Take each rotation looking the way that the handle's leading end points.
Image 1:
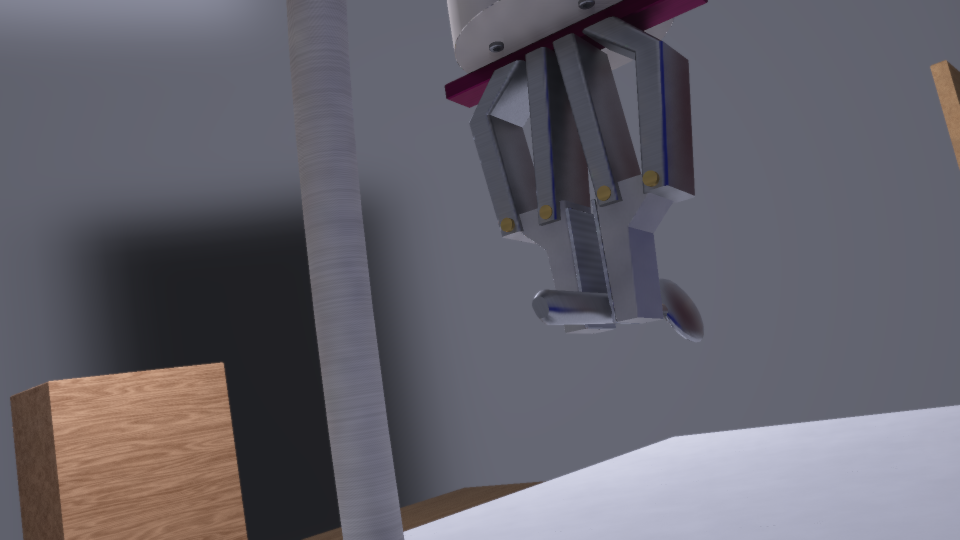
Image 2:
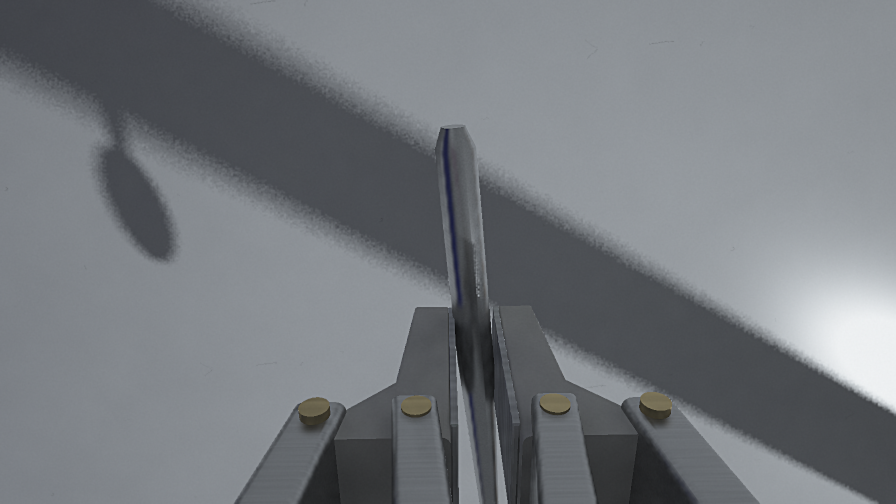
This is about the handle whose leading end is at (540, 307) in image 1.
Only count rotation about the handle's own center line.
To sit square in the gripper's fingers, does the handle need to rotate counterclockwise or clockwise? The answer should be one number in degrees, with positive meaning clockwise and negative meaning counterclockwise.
-17.0
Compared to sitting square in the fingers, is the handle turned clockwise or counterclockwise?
Clockwise
